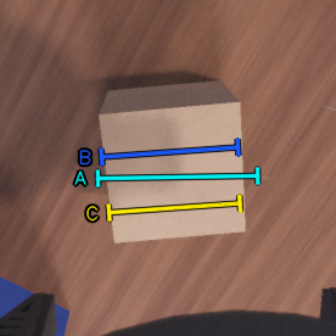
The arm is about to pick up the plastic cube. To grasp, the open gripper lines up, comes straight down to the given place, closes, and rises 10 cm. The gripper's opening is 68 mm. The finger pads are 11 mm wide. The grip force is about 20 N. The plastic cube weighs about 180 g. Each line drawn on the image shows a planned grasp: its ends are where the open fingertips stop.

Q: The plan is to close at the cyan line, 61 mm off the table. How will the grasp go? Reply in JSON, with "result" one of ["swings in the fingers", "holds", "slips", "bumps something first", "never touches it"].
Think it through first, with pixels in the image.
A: Open fingertips: (97, 178) and (257, 175)
Way in: clear.
Between the pads: nothing. They close 3 mm short of it.
Answer: {"result": "never touches it"}
